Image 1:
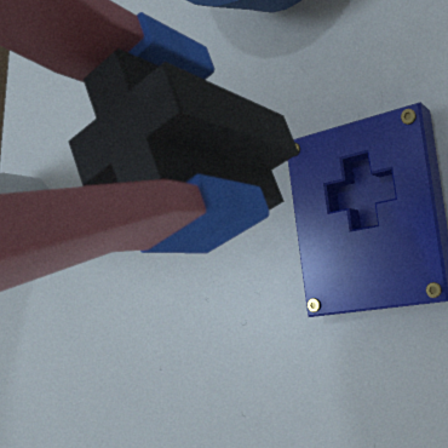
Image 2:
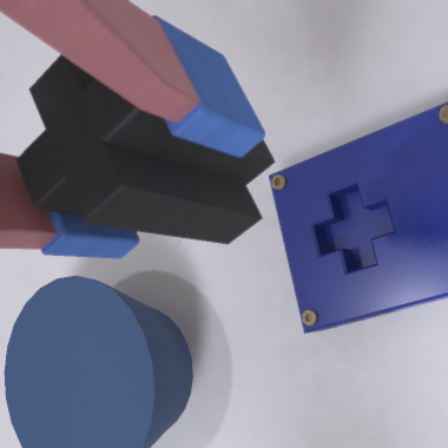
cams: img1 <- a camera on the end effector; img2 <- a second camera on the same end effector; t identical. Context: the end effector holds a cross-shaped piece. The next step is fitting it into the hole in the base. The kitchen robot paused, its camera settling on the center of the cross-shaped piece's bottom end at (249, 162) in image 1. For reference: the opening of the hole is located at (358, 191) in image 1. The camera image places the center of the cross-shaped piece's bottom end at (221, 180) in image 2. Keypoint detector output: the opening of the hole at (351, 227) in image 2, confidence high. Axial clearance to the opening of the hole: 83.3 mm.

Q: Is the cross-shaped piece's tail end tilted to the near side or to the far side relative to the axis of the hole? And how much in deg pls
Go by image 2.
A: 0 degrees
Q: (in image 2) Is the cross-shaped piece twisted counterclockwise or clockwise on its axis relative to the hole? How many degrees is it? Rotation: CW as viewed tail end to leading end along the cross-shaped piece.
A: Counterclockwise, 16 degrees
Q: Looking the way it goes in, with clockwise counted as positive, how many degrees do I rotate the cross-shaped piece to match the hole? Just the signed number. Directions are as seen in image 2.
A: +16
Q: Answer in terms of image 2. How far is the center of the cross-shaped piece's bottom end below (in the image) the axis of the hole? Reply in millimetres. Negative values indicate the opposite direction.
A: -4.2
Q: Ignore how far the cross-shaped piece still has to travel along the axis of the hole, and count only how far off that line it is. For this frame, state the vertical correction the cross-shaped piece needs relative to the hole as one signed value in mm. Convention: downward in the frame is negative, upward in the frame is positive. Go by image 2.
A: -4.2 mm
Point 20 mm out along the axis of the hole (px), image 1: (338, 185)
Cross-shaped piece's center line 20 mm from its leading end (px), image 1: (202, 149)
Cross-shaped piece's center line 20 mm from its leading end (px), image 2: (166, 163)
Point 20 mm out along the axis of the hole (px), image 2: (328, 222)
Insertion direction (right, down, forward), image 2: [0.43, 0.01, 0.90]
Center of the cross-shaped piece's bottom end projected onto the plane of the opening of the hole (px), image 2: (353, 217)
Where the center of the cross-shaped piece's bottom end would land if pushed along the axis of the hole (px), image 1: (367, 193)
